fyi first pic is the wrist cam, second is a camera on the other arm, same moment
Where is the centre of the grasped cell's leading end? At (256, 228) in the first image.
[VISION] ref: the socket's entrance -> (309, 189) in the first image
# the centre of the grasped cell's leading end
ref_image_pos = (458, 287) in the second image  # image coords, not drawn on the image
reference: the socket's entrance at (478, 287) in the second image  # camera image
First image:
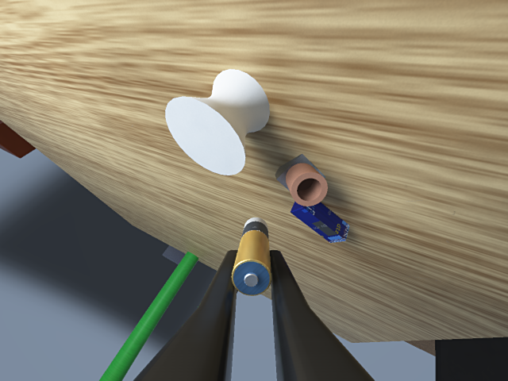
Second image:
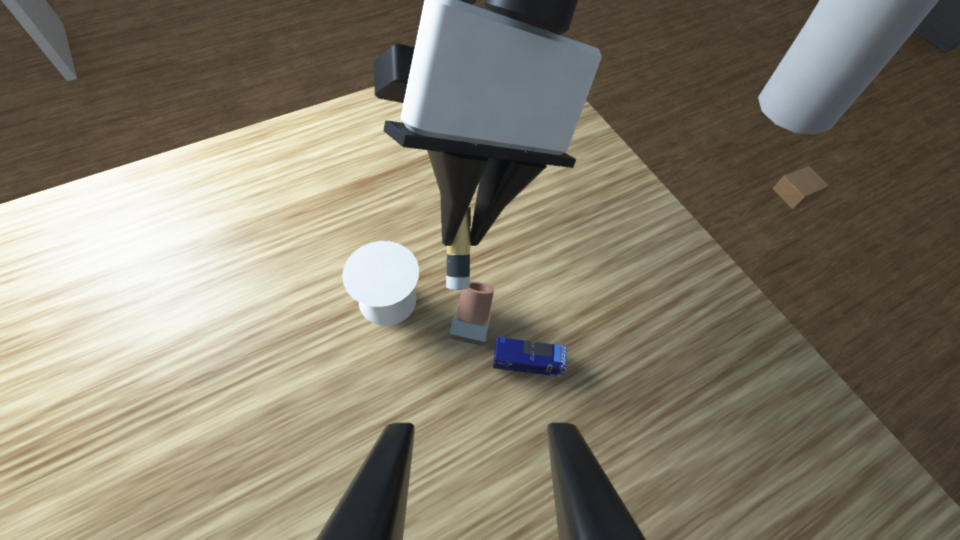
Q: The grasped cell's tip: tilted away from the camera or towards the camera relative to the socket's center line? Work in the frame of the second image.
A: Towards
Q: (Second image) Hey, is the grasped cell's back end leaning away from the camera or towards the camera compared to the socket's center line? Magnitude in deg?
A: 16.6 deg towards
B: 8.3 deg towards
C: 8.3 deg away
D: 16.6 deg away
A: C
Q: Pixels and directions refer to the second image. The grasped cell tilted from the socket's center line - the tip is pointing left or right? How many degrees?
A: Right, 9.4 deg
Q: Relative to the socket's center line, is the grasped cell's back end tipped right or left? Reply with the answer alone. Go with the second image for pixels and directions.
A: Left
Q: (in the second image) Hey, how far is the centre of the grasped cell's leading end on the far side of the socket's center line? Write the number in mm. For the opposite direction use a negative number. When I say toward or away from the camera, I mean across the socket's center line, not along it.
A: -36.4
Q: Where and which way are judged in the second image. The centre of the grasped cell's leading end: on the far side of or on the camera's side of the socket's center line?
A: Camera's side
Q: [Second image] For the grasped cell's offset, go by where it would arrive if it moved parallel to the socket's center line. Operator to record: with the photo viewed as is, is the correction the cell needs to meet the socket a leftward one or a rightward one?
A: Rightward
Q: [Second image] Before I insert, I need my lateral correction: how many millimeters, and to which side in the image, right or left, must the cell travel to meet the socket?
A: 13.1 mm, right
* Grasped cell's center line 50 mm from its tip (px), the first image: (251, 278)
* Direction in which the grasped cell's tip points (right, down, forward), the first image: [0.04, -0.17, 0.99]
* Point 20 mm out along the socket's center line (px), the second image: (483, 260)
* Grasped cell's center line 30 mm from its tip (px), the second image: (458, 239)
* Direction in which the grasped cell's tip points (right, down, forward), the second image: [-0.02, 0.98, 0.18]
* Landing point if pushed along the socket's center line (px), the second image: (455, 302)
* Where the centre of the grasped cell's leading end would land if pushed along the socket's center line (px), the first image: (255, 219)
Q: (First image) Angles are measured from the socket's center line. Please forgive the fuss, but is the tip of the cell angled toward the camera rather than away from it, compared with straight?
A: No
